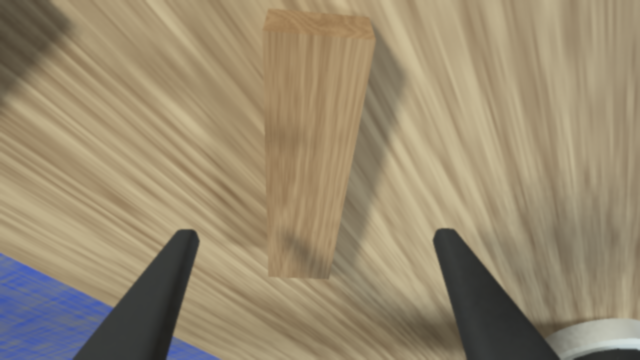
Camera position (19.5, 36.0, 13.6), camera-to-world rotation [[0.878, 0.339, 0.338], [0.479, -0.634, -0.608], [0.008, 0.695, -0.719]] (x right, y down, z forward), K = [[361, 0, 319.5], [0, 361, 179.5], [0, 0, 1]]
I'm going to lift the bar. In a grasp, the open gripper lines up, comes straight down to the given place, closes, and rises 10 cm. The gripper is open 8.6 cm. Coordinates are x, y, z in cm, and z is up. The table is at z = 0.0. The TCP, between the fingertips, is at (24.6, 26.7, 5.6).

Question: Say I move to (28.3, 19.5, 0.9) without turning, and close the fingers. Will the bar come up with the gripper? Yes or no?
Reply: Yes
